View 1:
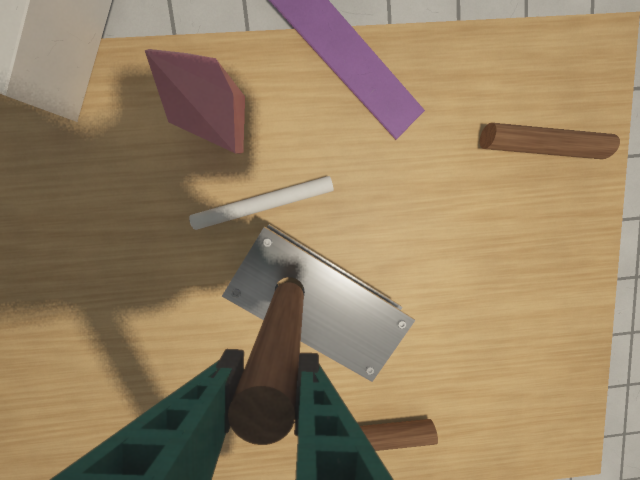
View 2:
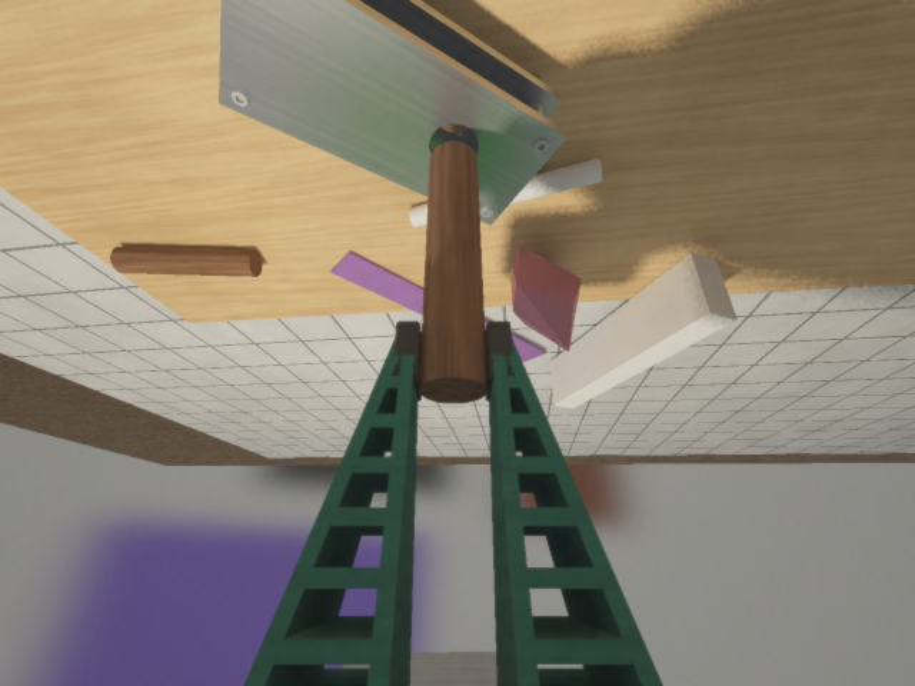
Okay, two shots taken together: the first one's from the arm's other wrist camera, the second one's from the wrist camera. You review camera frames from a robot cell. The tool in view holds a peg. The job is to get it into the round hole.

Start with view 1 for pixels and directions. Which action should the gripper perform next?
It's lined up and straight, so guide it straight in.
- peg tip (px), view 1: [288, 296]
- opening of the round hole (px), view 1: [289, 292]
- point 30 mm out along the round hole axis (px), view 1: [286, 315]
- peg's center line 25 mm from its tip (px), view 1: [283, 318]
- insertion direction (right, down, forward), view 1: [-0.05, -0.14, 0.99]
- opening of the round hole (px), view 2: [454, 147]
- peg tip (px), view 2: [453, 163]
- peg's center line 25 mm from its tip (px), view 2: [453, 222]
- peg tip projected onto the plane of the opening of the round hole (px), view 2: [454, 147]
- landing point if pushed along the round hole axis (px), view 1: [289, 292]
